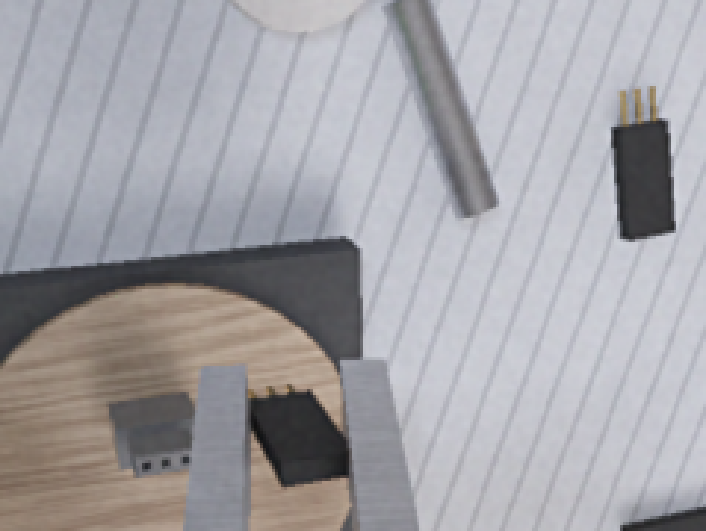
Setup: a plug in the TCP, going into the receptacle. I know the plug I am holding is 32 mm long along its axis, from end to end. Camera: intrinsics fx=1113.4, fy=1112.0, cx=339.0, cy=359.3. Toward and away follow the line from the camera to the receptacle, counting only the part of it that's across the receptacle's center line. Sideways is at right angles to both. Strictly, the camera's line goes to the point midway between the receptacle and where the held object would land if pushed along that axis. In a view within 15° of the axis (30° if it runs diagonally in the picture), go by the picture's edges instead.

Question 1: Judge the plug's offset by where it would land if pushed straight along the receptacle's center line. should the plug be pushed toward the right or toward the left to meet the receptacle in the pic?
toward the left
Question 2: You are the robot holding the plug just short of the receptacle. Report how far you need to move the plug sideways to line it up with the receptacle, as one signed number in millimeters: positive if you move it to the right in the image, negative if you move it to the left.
-21.8 mm
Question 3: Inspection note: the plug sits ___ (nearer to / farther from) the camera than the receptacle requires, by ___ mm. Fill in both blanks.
Nearer to, 4.6 mm
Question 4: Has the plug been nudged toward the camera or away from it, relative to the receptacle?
Toward it
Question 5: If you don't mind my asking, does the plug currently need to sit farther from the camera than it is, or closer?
farther
